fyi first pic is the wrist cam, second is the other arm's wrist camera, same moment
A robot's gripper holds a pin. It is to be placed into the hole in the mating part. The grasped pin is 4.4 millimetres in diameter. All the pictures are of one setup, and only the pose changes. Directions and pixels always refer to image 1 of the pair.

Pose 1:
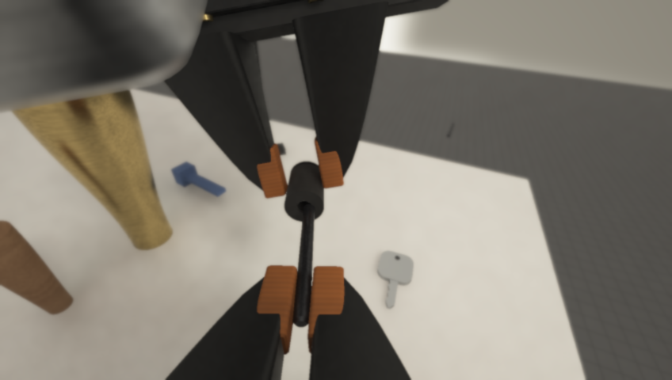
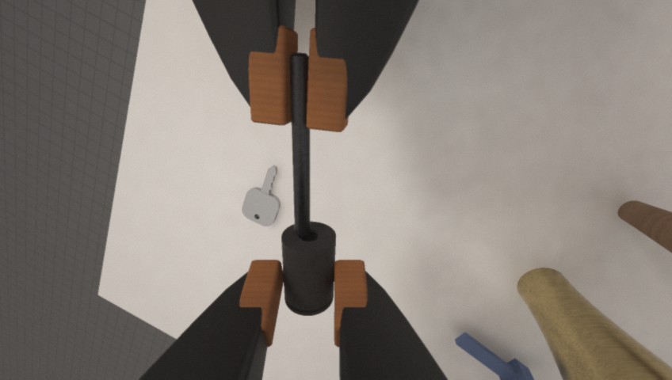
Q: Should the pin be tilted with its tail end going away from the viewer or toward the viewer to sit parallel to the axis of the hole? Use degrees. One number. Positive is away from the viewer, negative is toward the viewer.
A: 0.0
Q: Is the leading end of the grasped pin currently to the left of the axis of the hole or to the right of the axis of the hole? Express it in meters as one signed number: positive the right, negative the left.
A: +0.002
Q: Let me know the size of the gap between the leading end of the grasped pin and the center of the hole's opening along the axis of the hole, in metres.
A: 0.000 m

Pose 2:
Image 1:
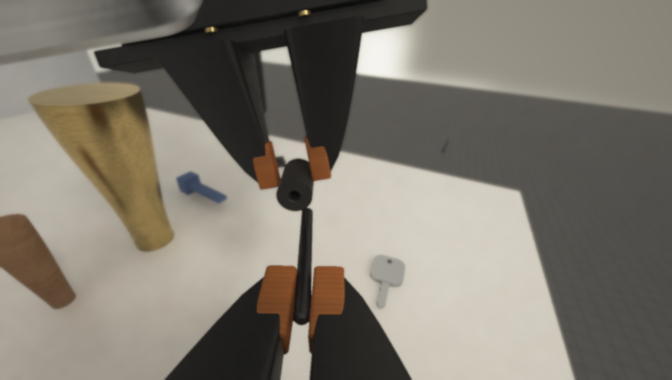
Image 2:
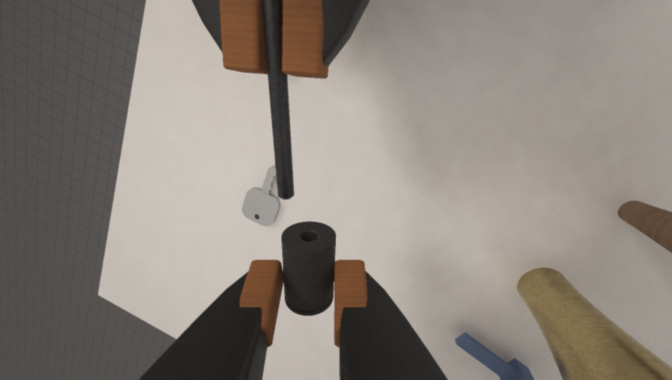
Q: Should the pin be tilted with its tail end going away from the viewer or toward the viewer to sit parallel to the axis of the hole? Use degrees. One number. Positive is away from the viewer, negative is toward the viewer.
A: -0.8
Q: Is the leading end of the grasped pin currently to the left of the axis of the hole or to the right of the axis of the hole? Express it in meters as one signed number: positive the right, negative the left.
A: +0.006
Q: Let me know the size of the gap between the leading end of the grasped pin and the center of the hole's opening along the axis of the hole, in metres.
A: 0.011 m

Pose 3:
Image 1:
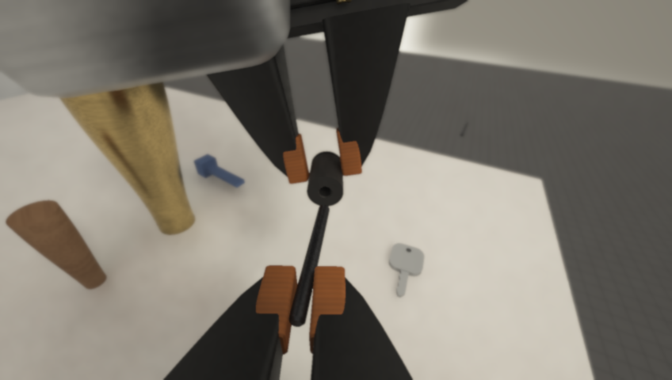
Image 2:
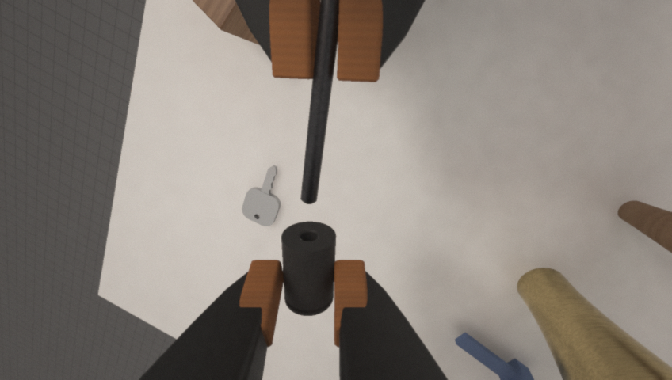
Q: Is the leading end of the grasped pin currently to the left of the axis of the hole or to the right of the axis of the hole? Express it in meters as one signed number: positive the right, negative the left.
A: 0.000
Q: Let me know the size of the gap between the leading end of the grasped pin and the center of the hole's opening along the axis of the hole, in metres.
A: 0.011 m
